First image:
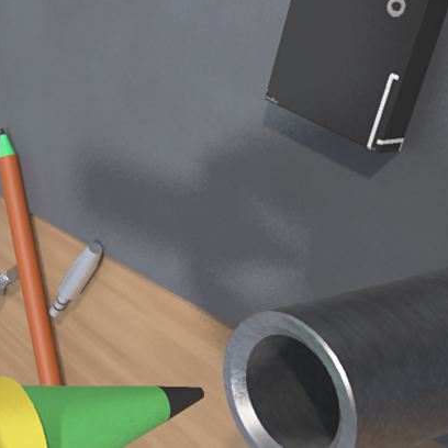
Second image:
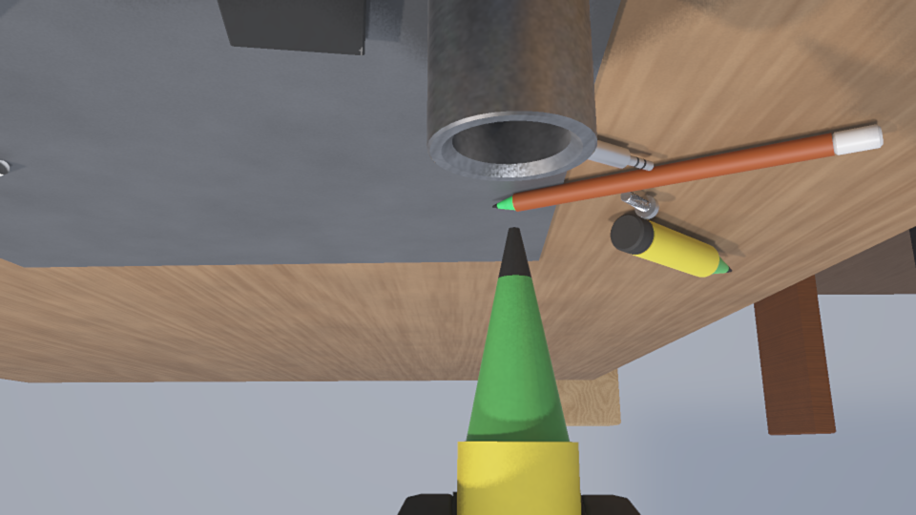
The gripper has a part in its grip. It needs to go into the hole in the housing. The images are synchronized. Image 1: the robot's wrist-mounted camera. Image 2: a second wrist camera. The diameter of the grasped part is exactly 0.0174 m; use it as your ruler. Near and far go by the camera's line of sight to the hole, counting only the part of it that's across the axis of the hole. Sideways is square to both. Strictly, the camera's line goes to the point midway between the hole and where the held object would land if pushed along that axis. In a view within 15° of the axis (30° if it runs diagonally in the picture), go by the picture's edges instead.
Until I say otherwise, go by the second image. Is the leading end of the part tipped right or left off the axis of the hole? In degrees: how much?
Right, 1°
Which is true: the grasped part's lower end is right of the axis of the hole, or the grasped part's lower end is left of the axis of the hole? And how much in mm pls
Right, 0.1 mm
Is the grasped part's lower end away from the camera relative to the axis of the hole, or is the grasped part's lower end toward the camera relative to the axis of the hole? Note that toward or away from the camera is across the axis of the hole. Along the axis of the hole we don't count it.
Away
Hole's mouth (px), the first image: (282, 396)
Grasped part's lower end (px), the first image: (200, 392)
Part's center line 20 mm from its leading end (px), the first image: (89, 423)
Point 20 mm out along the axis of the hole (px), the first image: (178, 429)
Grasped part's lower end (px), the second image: (514, 228)
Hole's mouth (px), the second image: (511, 151)
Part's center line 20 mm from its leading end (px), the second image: (516, 358)
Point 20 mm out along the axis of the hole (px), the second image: (515, 282)
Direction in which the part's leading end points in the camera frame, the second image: [0.00, -0.97, 0.25]
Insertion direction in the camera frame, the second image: [-0.01, -0.97, 0.26]
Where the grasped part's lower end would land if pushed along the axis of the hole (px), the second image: (512, 168)
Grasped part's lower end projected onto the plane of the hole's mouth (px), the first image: (248, 378)
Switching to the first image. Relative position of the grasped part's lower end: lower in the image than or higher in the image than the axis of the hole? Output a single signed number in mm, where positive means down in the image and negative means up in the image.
-3.9
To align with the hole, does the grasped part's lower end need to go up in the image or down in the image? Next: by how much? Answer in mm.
Down, 3.9 mm
